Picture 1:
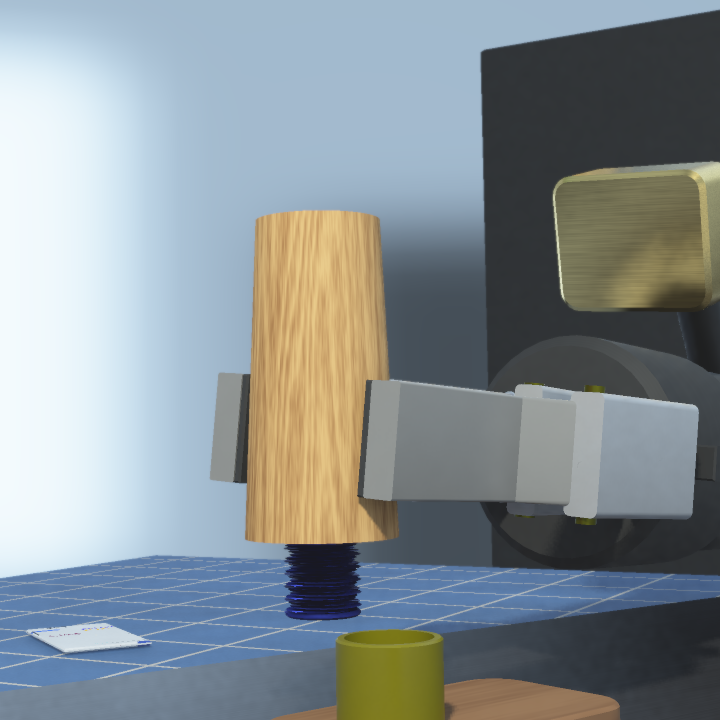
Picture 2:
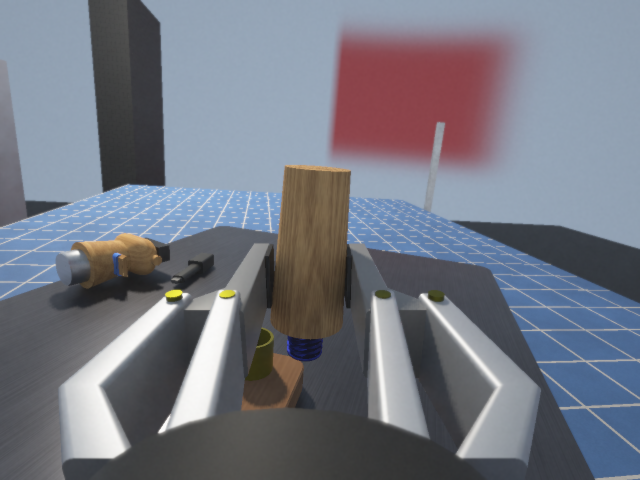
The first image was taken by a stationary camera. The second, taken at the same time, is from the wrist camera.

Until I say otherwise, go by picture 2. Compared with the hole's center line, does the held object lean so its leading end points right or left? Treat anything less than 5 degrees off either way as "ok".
ok

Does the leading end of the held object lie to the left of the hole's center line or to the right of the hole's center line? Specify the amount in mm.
23.7 mm right

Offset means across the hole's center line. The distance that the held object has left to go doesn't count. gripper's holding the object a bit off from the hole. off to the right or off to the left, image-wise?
to the right

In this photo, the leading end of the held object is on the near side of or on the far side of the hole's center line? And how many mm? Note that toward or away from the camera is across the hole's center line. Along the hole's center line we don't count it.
12.9 mm to the near side

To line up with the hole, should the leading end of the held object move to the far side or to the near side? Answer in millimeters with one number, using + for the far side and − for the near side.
12.9
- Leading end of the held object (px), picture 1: (323, 615)
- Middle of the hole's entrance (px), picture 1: (389, 637)
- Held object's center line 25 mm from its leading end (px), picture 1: (321, 491)
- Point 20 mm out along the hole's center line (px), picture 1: (387, 528)
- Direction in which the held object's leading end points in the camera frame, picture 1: [0.02, 1.00, -0.05]
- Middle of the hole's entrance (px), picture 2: (253, 336)
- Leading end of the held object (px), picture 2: (304, 351)
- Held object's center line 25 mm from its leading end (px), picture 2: (308, 300)
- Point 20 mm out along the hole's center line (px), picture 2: (254, 297)
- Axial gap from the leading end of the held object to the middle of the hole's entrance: 0.9 mm
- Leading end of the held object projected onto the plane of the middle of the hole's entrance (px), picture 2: (304, 353)
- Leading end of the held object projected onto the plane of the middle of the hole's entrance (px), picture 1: (323, 619)
